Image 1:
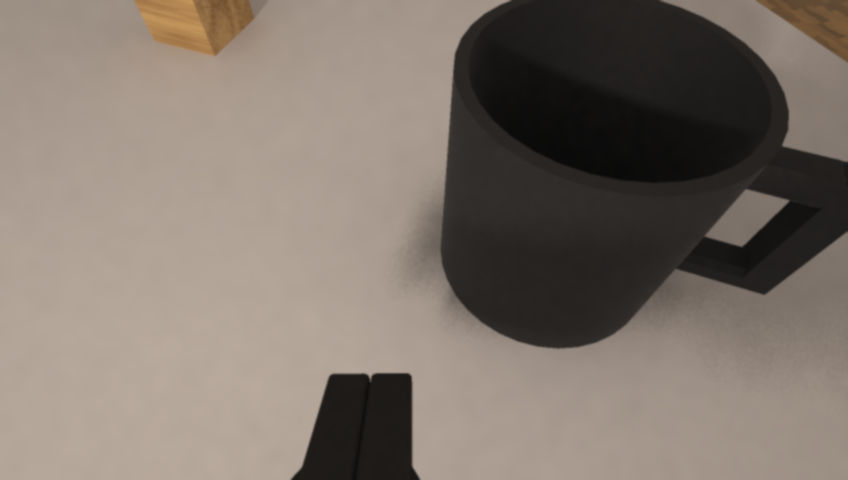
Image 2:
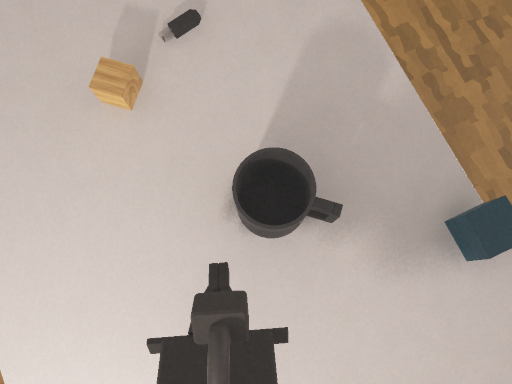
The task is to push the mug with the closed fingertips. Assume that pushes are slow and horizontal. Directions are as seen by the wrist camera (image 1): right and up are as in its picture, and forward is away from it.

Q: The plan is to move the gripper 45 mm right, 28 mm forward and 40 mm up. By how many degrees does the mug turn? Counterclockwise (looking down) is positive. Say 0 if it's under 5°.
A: 0
